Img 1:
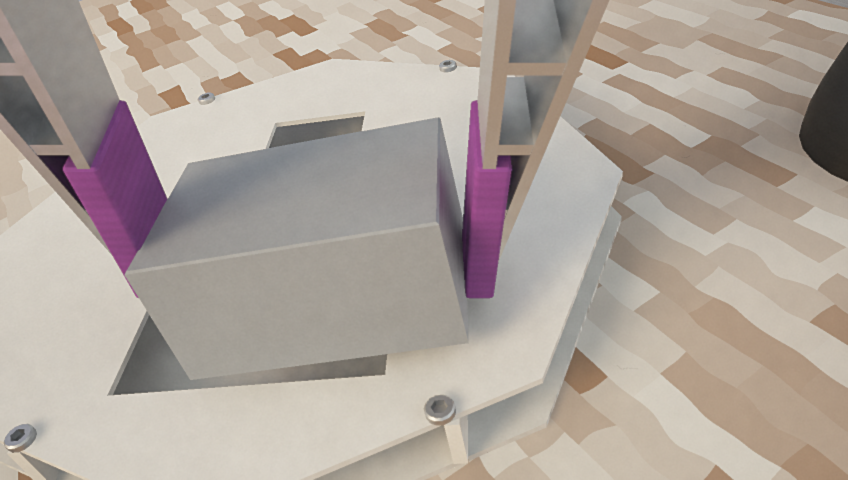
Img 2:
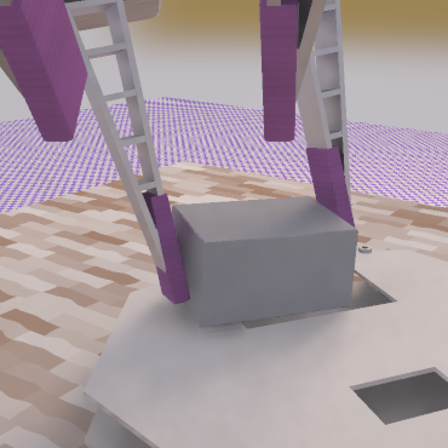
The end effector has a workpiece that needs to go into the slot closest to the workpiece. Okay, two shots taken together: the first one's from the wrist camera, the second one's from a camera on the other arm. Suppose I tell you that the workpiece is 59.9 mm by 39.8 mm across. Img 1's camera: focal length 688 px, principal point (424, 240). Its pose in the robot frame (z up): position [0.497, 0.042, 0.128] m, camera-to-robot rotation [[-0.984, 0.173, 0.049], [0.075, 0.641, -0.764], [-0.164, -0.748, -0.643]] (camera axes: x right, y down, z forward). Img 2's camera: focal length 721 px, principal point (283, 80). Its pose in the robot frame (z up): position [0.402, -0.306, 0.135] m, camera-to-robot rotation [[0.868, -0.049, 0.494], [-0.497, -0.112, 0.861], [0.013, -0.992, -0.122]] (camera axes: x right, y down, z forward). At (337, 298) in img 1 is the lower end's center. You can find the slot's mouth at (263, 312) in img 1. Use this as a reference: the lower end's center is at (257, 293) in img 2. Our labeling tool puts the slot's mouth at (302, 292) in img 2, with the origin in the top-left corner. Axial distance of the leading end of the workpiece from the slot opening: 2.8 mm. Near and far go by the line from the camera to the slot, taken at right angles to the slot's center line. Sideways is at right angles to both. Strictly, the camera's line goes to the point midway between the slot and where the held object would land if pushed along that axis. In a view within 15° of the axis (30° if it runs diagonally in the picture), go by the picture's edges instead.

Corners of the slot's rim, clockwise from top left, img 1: (168, 264), (398, 241), (385, 374), (106, 395)
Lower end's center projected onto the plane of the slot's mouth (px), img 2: (257, 299)
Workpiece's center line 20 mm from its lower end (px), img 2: (261, 243)
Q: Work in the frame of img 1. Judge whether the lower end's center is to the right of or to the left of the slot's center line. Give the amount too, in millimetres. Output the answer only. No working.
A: Right, 17.0 mm
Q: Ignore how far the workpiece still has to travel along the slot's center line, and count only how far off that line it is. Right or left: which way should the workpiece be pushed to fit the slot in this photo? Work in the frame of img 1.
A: It should be pushed to the left.
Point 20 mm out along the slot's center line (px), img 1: (234, 250)
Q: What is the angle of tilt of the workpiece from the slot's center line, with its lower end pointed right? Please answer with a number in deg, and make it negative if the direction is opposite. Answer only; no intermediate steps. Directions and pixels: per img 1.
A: +1.3
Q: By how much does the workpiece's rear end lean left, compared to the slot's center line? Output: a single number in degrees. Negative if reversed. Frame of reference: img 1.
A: +1.3
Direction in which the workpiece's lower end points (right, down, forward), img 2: [-0.08, 0.98, 0.15]
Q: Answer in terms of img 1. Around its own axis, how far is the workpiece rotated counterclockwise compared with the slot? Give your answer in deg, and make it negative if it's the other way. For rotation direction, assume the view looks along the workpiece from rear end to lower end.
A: +1.3
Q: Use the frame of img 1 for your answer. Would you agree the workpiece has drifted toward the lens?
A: Yes
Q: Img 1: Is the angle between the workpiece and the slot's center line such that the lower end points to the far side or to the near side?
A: Near side
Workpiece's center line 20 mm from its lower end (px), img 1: (310, 229)
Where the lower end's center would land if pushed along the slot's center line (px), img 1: (340, 306)
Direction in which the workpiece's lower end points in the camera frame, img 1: [0.21, 0.78, 0.59]
